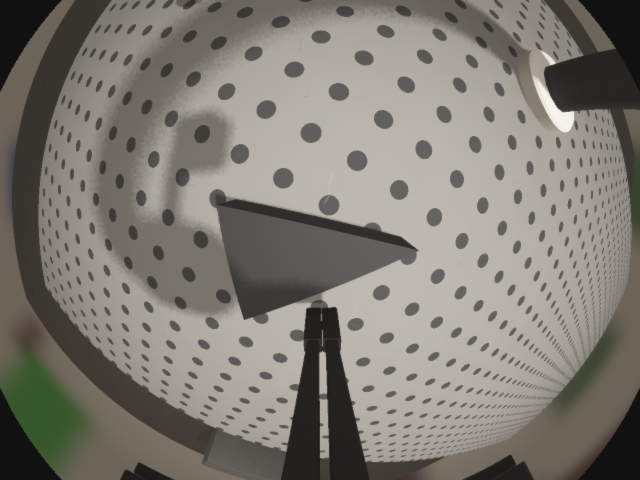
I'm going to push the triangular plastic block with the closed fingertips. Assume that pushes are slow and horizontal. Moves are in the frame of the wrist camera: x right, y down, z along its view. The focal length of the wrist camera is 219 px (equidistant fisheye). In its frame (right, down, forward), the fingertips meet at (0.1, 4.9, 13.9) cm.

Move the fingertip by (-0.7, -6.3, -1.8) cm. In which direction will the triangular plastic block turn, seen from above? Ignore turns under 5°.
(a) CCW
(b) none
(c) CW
a

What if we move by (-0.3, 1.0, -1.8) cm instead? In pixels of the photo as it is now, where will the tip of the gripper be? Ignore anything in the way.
(317, 339)

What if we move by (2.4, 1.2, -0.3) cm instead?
(357, 330)

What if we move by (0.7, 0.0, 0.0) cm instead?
(332, 313)

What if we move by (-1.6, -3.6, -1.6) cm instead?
(293, 261)

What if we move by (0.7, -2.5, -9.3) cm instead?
(356, 342)
